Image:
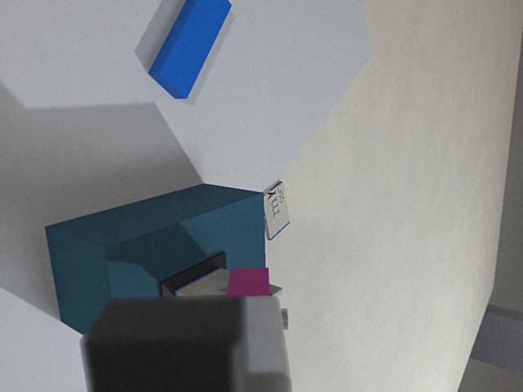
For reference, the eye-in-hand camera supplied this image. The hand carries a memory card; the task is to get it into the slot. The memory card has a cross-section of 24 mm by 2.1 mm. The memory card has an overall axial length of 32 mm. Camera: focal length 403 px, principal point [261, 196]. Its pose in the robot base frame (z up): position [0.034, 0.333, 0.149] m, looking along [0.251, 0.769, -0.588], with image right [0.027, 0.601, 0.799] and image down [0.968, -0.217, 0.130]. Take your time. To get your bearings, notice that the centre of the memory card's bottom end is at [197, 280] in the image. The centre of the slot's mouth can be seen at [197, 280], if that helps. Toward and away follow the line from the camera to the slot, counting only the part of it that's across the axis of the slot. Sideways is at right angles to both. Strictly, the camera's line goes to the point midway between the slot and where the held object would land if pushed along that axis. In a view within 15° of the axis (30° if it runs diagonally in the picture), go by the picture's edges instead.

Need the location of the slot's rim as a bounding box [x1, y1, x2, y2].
[172, 266, 218, 296]
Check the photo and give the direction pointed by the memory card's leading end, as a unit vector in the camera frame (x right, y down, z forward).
[-0.80, -0.13, 0.59]
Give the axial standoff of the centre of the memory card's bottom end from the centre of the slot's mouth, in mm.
0.2 mm
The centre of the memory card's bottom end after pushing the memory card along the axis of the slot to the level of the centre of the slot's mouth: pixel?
[197, 280]
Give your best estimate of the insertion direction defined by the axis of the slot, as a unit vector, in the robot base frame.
[0.00, 0.00, -1.00]
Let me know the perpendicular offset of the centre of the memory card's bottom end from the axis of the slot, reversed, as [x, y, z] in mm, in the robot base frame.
[-0.1, -0.1, 0.0]
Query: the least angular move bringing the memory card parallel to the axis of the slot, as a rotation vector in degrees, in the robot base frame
[0, 0, 0]
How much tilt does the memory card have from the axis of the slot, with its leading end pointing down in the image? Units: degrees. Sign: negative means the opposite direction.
0
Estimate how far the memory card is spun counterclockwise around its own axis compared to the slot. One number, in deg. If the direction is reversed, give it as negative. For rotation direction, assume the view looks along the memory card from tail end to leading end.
0
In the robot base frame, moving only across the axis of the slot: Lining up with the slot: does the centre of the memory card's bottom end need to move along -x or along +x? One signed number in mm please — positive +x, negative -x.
-0.1
